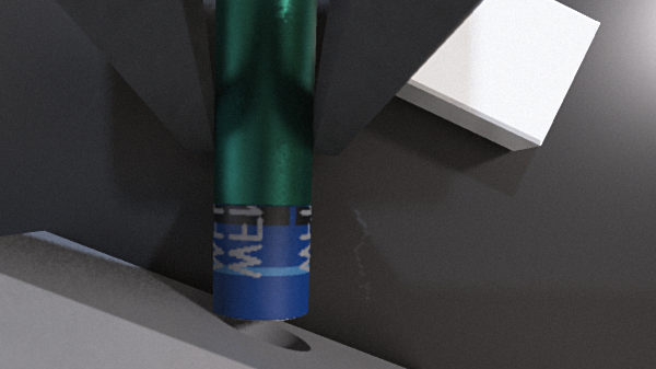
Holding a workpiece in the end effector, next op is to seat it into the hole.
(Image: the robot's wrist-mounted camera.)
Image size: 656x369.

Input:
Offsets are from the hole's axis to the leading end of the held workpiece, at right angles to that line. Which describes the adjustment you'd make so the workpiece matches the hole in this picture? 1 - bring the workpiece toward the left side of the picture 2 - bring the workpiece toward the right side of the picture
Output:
2

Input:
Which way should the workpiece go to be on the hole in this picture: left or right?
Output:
right

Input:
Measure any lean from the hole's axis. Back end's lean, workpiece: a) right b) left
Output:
b

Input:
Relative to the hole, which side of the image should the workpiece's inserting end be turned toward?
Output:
Left

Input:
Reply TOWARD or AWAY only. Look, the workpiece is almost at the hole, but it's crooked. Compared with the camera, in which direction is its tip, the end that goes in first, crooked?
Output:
AWAY

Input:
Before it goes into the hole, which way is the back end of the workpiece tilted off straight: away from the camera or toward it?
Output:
The back end is tilted 3° toward the camera.
